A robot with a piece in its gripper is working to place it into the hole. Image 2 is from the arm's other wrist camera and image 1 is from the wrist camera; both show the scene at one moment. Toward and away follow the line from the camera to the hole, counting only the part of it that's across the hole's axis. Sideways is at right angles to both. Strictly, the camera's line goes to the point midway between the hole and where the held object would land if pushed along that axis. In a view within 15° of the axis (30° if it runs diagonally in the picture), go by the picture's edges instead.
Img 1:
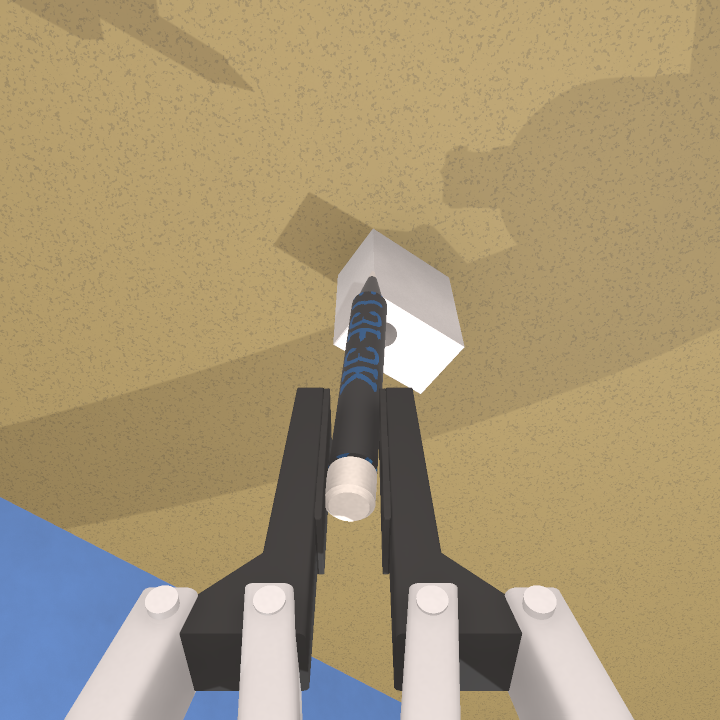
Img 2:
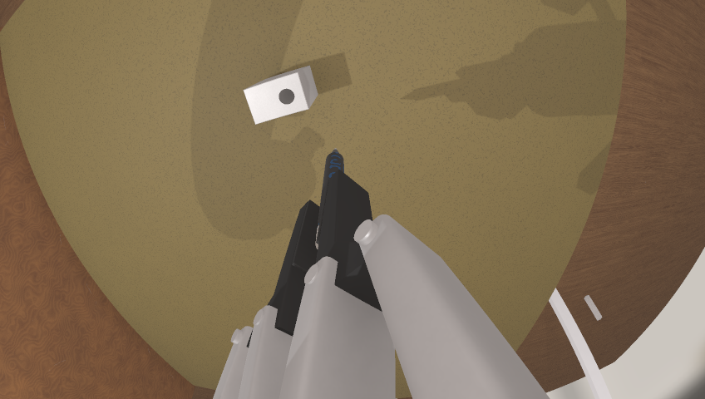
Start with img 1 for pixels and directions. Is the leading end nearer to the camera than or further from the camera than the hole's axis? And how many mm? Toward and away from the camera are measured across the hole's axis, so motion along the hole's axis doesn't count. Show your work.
Img 1: leading end at (372, 272), hole at (382, 334)
Img 2: leading end at (335, 148), hole at (286, 96)
Let g be the gap along the axis, d the offset away from img 1's camera, and s the offset to the right in img 1
s ≈ -2.2 mm
In img 1 it looks -18.2 mm out along the axis: 0.54 g + 0.84 d + 0.01 s = -18.2
In img 2 it looks 41.9 mm across the axis (down is positive): -0.98 d + 0.22 s = 41.9
Solving: g = 33.6 mm, d = -43.2 mm
Answer: nearer, 43.2 mm
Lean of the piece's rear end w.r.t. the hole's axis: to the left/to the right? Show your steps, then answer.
Leading end at (372, 272)
50 mm back along its center line: (362, 372)
If it were straight, that would be at (375, 372)
The difference has a component of 12.7 px to the left
At about 4.34 px/mm, that's 12.7 / 4.34 = 2.9 mm
Its rear end leans asin(2.9 / 50) = 3° that way, so its leading end points to the right
Answer: left
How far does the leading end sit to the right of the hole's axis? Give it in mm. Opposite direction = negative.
-2.2
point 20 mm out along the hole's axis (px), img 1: (383, 365)
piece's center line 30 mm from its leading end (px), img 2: (334, 168)
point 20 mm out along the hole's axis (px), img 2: (279, 102)
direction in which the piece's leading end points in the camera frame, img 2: [-0.04, -0.49, 0.87]
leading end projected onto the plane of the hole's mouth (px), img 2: (338, 131)
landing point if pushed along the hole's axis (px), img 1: (371, 225)
